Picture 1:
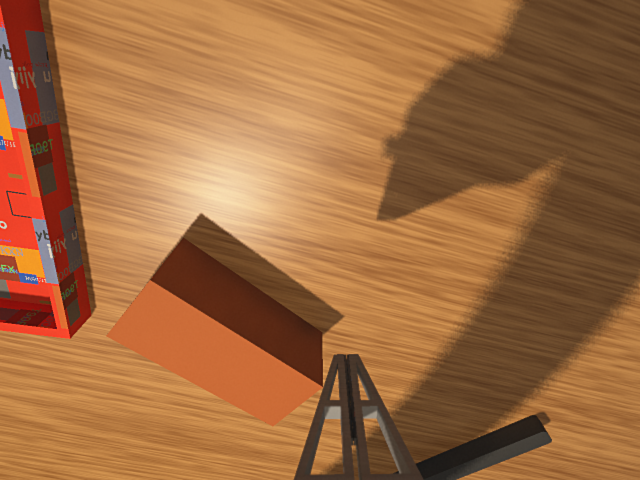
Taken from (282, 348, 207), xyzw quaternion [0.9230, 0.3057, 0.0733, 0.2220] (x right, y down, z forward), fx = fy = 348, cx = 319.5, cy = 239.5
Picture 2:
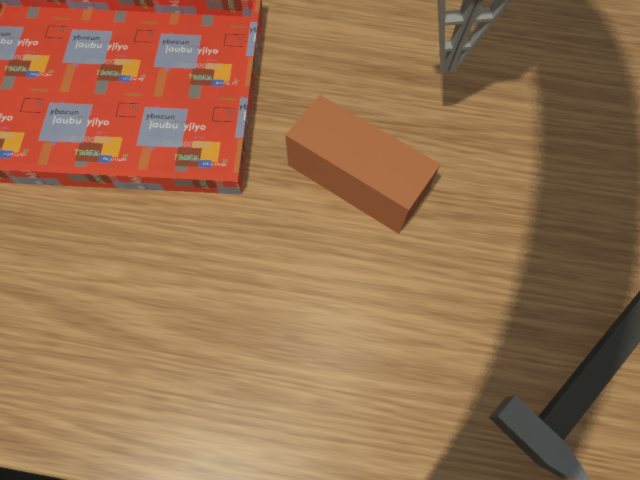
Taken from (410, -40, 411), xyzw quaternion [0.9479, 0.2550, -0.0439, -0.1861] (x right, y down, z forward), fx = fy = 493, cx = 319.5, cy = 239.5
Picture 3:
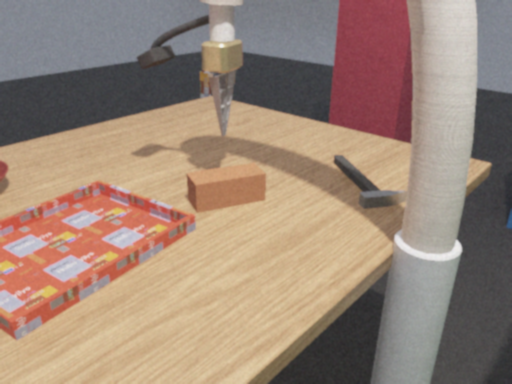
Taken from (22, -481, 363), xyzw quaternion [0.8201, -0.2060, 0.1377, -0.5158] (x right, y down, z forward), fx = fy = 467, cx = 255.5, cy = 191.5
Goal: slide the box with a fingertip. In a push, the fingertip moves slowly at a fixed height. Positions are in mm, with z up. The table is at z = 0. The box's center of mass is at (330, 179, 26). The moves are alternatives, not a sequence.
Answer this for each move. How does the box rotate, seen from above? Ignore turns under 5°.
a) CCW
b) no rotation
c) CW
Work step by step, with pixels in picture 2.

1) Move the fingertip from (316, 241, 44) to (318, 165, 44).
Center of mass: (359, 164)
Path: (379, 96) to (340, 159)
Looking along the push, its line passes 13 mm right of the center of mass.
Pushing on the right turns it counterclockwise.
Answer: a

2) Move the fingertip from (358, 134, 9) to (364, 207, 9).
Center of mass: (359, 164)
Path: (361, 225) to (403, 167)
Looking along the push, its line passes 31 mm right of the center of mass.
Pushing on the right turns it counterclockwise.
Answer: a

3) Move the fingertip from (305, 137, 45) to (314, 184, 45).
Center of mass: (359, 164)
Path: (312, 176) to (348, 140)
Looking along the push, its line passes 17 mm left of the center of mass.
Pushing on the left turns it clockwise.
Answer: c

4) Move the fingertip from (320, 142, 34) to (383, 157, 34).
Center of mass: (359, 164)
Path: (330, 186) to (403, 206)
Looking along the push, its line passes 33 mm right of the center of mass.
Pushing on the right turns it counterclockwise.
Answer: a

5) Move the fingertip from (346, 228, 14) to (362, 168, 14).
Center of mass: (359, 164)
Path: (397, 139) to (383, 195)
Looking along the push, its line passes 28 mm left of the center of mass.
Pushing on the left turns it clockwise.
Answer: c
